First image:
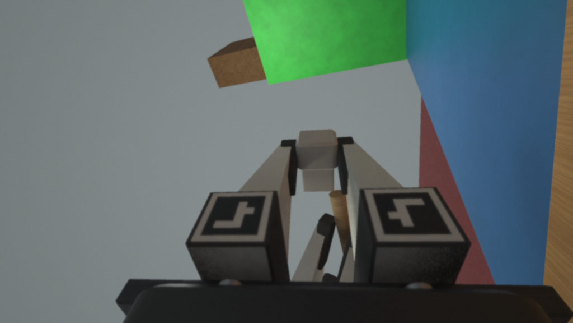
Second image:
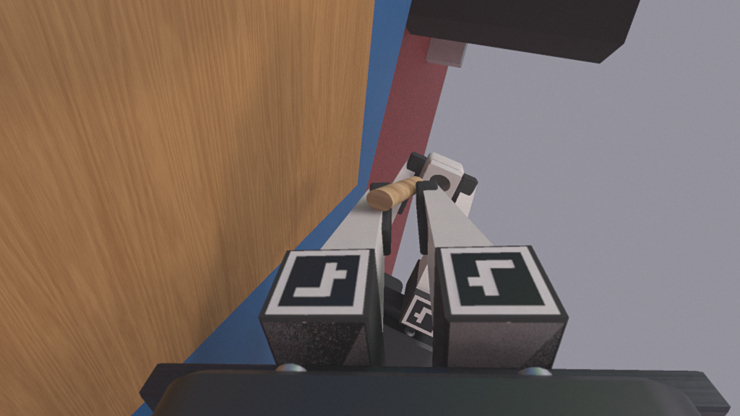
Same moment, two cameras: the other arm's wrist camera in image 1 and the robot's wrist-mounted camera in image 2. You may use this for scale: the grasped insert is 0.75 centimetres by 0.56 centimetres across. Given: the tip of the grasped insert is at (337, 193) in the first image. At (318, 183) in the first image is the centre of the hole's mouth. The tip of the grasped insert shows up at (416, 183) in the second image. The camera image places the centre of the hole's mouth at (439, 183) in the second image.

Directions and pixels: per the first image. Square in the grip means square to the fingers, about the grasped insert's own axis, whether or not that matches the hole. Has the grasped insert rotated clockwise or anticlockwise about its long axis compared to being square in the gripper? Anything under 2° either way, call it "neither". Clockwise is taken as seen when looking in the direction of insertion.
clockwise
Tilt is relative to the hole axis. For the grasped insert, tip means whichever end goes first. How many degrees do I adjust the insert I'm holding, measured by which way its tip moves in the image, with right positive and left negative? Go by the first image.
9.6°
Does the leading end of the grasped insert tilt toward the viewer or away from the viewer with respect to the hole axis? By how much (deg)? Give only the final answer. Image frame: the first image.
3.7° toward
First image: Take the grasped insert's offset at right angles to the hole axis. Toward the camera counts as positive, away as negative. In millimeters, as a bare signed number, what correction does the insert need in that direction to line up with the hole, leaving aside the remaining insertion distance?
-3
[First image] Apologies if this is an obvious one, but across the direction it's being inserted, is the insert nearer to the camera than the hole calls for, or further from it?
nearer
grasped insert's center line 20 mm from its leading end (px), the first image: (343, 224)
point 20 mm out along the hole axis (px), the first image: (319, 217)
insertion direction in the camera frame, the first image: [-0.09, -0.86, -0.50]
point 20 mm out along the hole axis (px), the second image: (438, 196)
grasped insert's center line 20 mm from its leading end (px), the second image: (403, 189)
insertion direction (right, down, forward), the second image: [0.21, -0.28, 0.94]
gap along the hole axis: 4 mm
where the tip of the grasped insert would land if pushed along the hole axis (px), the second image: (417, 181)
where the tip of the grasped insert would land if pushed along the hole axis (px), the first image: (337, 187)
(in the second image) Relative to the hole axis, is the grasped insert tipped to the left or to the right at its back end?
left
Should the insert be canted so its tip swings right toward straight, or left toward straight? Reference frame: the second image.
Left
